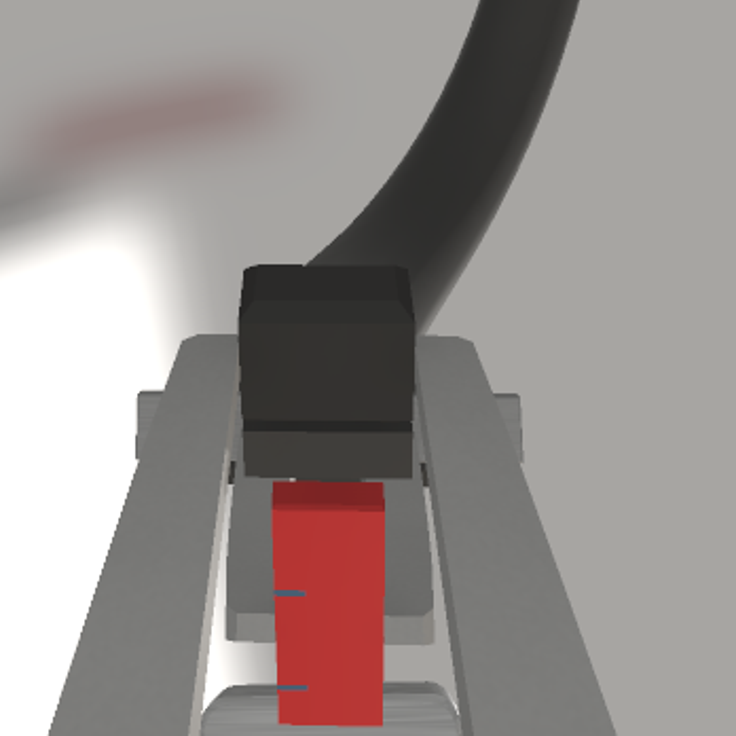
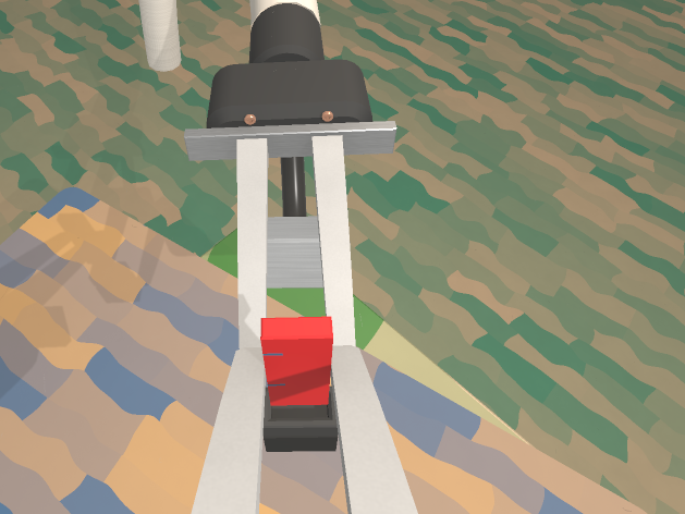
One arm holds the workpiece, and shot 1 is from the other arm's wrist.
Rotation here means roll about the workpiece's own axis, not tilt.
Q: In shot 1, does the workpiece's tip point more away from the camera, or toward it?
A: Toward
